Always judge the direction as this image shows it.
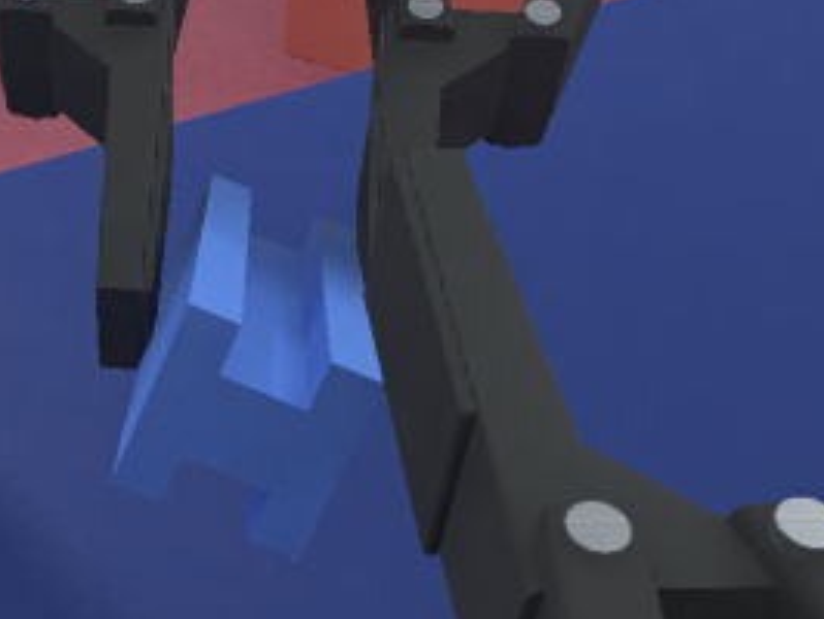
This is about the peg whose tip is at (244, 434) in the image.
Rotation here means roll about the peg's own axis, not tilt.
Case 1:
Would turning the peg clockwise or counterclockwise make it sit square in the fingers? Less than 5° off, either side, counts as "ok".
Counterclockwise
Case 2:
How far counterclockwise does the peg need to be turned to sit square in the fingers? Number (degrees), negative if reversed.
19
